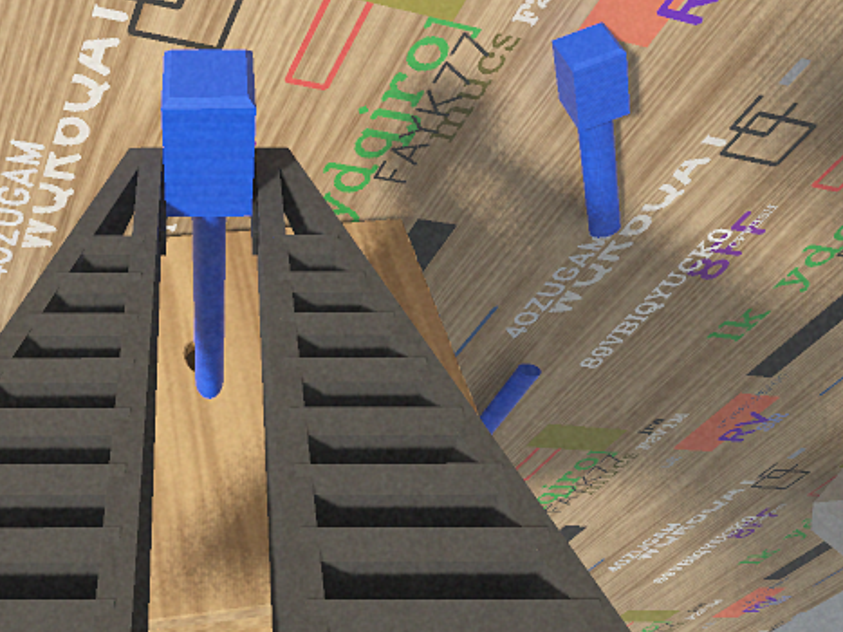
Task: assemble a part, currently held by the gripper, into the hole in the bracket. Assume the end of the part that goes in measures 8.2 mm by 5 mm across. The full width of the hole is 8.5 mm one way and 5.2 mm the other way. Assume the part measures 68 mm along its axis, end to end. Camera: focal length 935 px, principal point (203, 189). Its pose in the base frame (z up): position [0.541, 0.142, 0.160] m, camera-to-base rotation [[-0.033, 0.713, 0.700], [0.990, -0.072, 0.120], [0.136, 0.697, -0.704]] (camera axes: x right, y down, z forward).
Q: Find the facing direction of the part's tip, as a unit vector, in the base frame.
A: [1.00, 0.04, 0.00]
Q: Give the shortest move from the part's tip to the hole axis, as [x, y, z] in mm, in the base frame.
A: [0.0, 1.9, -23.8]
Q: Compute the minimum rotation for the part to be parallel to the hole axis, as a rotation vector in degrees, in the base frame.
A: [0, 0, -2]
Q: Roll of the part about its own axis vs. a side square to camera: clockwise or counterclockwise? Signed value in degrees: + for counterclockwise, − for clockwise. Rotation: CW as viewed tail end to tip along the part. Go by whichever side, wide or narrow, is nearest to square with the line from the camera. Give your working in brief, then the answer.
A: Across its tip, its midline runs from (195, 378) to (223, 378)
Square to the camera, that would run from (195, 378) to (223, 378)
So it's rolled about 0°
So: 0
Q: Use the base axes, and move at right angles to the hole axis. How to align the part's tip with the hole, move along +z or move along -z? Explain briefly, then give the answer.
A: Move right ≈ -2.5 mm, along [0.00, 0.98, 0.18]
Move farther from the camera ≈ 23.7 mm, along [0.00, 0.18, -0.98]
z: -2.5 × 0.18 + 23.7 × -0.98 = -23.7 mm
So: -z
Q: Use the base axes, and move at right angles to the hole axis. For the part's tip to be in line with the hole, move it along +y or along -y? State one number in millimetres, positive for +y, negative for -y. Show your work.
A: Move right ≈ -2.5 mm, along [0.00, 0.98, 0.18]
Move farther from the camera ≈ 23.7 mm, along [0.00, 0.18, -0.98]
y: -2.5 × 0.98 + 23.7 × 0.18 = 1.8 mm
So: 1.8
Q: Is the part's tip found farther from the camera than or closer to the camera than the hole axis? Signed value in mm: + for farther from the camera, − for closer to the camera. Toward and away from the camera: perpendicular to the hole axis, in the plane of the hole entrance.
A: -23.7
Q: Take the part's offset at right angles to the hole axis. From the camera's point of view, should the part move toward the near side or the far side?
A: Toward the far side.
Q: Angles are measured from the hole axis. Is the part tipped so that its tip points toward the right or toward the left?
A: Its tip points toward the right.
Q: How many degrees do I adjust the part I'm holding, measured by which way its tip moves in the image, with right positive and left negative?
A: -2°
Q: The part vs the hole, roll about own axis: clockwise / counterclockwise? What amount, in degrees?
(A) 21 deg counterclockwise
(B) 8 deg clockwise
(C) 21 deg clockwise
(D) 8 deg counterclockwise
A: B
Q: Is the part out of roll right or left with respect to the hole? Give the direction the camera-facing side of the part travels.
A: left
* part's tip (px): (209, 378)
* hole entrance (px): (197, 354)
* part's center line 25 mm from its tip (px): (209, 288)
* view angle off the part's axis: 34 deg
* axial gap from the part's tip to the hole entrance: 26.4 mm
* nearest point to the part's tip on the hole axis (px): (201, 274)
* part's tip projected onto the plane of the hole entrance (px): (204, 455)
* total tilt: 2 deg
